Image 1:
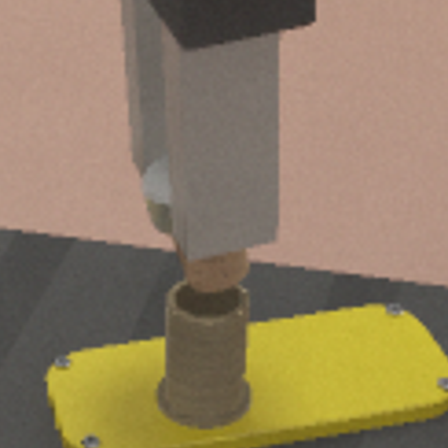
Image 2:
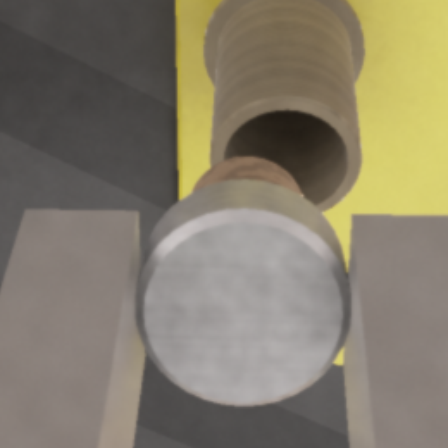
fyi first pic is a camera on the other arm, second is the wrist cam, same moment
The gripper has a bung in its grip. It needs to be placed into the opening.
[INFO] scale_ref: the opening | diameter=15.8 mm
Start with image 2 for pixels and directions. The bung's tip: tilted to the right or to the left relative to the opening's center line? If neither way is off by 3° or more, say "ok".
ok

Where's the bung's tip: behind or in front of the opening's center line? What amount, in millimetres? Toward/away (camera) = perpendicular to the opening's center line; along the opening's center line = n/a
0 mm

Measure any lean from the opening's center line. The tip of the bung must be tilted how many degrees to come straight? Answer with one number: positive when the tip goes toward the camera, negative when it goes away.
+16°

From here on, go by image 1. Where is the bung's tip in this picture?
x=218, y=271

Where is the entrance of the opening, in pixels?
x=208, y=297

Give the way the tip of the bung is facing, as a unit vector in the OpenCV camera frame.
[0.32, 0.66, 0.68]

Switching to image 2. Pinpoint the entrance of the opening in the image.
x=285, y=162

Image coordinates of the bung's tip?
x=245, y=212

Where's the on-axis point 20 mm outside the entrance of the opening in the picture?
x=287, y=265

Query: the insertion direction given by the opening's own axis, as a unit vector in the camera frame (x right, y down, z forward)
[0.02, -0.56, 0.83]

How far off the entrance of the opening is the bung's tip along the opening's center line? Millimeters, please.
10 mm

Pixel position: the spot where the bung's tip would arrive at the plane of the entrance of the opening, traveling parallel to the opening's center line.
x=247, y=164

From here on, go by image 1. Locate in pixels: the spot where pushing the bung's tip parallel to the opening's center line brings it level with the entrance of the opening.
x=216, y=308

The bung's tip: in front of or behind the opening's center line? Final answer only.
in front

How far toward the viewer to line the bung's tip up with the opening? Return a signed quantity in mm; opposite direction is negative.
-4
